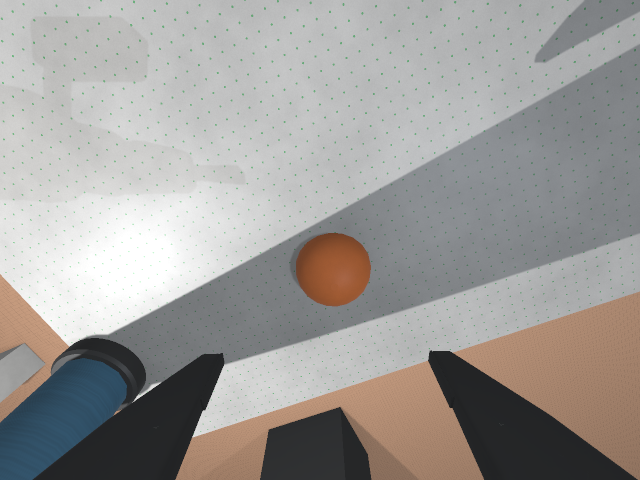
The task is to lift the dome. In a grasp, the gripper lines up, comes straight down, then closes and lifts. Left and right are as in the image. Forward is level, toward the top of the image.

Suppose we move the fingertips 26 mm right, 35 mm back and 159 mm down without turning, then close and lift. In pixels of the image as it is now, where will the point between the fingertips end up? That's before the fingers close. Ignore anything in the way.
(352, 253)

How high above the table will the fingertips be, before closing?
19 mm

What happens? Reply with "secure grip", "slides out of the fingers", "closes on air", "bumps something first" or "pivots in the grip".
bumps something first

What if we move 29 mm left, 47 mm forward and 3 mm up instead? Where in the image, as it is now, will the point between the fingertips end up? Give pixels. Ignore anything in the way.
(207, 214)

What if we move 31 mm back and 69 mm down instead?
(323, 311)

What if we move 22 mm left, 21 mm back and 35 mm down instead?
(276, 335)

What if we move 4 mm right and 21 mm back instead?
(337, 405)

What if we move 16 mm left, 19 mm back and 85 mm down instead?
(296, 279)

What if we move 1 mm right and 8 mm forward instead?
(330, 336)

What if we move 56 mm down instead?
(324, 272)

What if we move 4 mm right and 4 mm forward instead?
(340, 347)
